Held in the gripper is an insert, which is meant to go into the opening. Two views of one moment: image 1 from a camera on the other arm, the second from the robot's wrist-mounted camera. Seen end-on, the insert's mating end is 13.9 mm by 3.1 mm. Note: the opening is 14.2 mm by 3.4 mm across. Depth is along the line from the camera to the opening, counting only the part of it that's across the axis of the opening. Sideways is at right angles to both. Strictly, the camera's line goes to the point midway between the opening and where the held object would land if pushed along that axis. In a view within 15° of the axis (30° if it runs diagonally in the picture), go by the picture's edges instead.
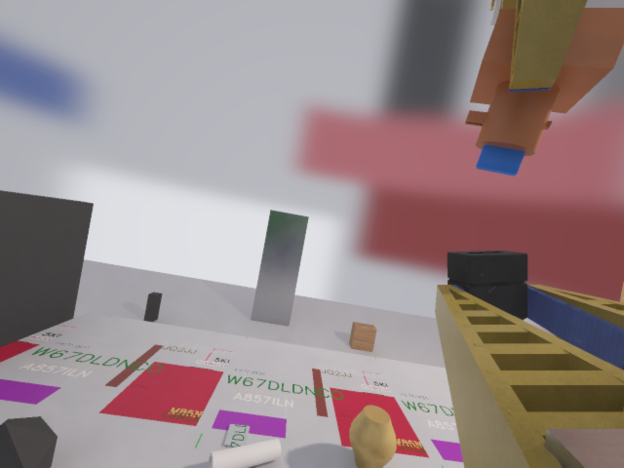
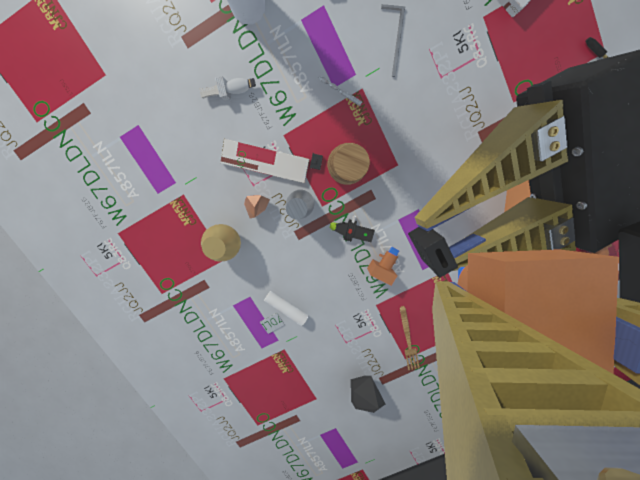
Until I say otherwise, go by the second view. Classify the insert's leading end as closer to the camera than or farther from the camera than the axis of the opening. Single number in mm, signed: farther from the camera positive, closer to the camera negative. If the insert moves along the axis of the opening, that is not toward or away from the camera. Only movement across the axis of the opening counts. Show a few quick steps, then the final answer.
The second view: tip at (461, 282), opening at (441, 258)
The first view: tip at (495, 171), opening at (485, 252)
Let g be the gap along the axis, d the offset away from the second view's camera, and s the offset downward in the second view
s ≈ 2.0 mm
In the second view it looks 12.8 mm out along the axis: 0.64 g + 0.77 d - 0.01 s = 12.8
In the first view it looks 31.2 mm out along the axis: 1.0 g - 0.08 d + 0.05 s = 31.2
Solving: g = 30.4 mm, d = -8.6 mm
Final answer: -8.6
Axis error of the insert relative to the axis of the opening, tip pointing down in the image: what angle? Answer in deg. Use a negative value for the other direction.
+11
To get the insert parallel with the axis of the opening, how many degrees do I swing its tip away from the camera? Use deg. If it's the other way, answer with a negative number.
-16
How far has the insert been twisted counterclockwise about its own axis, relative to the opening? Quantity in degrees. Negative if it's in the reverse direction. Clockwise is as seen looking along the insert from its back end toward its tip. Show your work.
Across its tip, its midline runs from (461, 296) to (461, 267)
Matched to the opening, that would run from (468, 294) to (453, 270)
So it's rolled about 31° clockwise
Final answer: -31
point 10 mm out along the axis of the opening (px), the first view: (485, 225)
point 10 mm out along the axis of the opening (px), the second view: (451, 267)
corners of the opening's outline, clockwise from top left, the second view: (434, 250), (439, 247), (449, 266), (443, 269)
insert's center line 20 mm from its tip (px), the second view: (490, 294)
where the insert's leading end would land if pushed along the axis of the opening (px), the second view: (429, 252)
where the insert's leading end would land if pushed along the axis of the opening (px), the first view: (495, 250)
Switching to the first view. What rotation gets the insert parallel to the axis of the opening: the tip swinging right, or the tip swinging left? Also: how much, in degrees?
18° right
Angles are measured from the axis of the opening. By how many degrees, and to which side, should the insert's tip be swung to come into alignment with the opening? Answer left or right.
18 degrees, right
